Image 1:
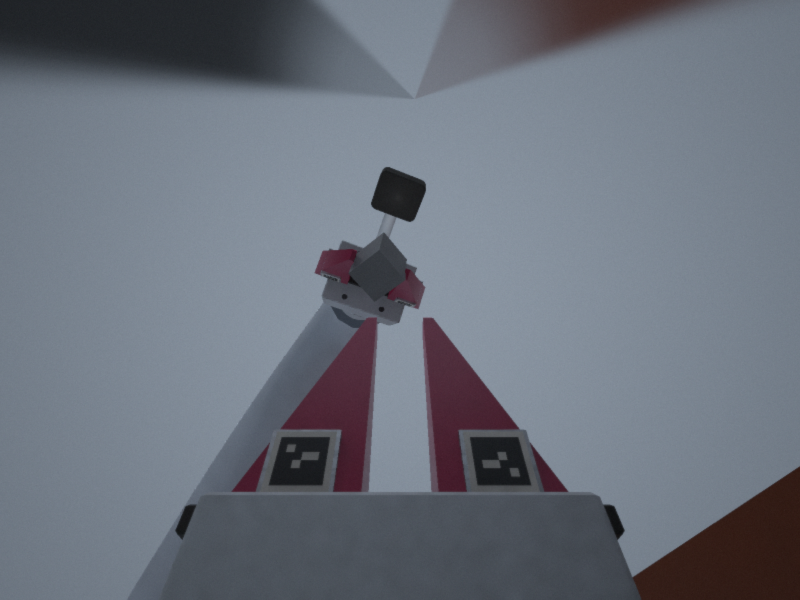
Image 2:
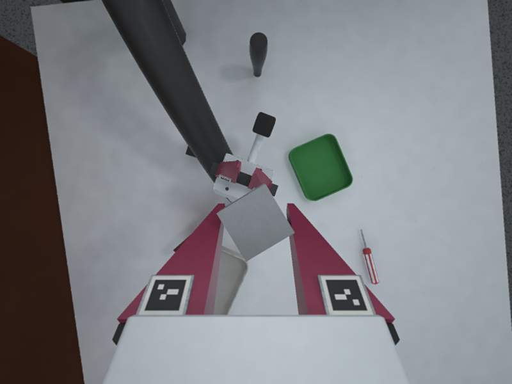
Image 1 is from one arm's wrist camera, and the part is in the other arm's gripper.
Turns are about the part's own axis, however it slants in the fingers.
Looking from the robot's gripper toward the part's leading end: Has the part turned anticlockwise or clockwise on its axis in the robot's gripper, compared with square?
anticlockwise
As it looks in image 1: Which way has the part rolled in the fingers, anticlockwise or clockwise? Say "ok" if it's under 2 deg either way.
clockwise
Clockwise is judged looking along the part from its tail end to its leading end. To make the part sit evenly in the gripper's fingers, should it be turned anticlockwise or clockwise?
clockwise
